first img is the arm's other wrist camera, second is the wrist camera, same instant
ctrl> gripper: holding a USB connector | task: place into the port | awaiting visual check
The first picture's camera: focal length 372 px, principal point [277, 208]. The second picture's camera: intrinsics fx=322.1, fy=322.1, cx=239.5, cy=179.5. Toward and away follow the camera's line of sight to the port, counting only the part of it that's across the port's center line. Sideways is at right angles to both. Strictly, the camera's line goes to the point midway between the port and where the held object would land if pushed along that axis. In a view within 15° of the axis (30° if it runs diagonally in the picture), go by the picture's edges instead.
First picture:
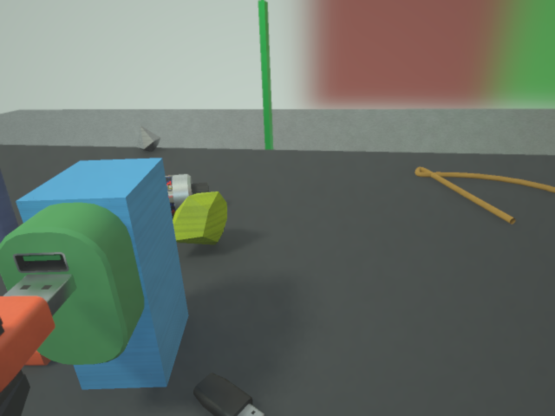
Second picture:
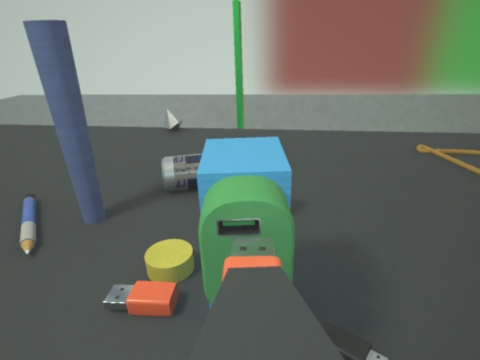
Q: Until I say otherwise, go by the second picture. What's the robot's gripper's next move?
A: Tilt the USB connector's tail end 3 degrees to the right, pivoting on its tip. Shift the USB connector 4 mm to the left and 3 mm nearer to the camera. Then guide it straight in.
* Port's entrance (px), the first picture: [41, 262]
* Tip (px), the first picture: [52, 281]
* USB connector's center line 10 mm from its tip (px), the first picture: [27, 306]
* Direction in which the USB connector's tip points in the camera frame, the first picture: [0.04, -0.41, 0.91]
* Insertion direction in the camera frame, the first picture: [-0.01, -0.41, 0.91]
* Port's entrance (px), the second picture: [238, 227]
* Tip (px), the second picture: [253, 243]
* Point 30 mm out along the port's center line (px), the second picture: [239, 302]
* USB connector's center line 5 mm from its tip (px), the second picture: [253, 253]
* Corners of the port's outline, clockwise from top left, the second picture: [217, 221], [259, 219], [259, 233], [218, 235]
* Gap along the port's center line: 4 mm
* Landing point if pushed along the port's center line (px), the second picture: [252, 236]
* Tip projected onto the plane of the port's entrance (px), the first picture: [60, 272]
